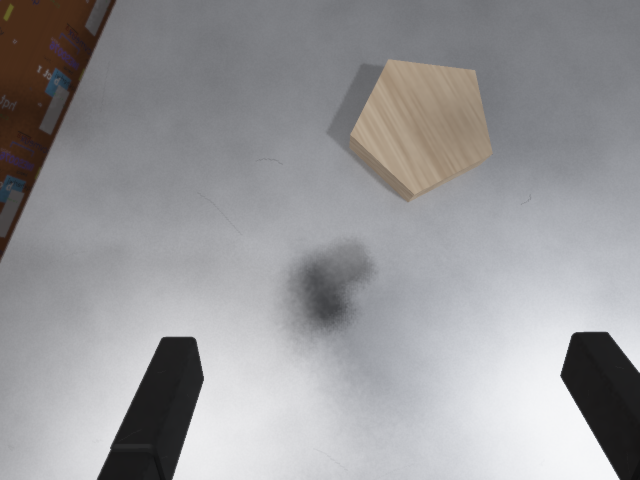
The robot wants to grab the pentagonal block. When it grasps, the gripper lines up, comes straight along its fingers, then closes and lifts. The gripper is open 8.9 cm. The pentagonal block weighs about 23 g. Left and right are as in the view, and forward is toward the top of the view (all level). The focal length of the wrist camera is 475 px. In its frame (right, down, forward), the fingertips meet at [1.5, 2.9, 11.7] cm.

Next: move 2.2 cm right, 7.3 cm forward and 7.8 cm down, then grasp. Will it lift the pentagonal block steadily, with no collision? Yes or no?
Yes

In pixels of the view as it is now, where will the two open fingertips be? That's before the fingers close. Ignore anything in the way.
[309, 158] and [520, 152]

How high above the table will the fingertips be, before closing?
0.9 cm

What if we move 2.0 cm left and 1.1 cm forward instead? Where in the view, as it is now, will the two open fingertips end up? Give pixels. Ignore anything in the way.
[123, 315] and [478, 310]

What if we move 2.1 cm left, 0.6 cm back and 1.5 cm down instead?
[140, 372] and [461, 369]

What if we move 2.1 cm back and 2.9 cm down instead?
[225, 415] and [522, 413]

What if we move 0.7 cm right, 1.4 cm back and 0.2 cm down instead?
[227, 414] and [592, 412]
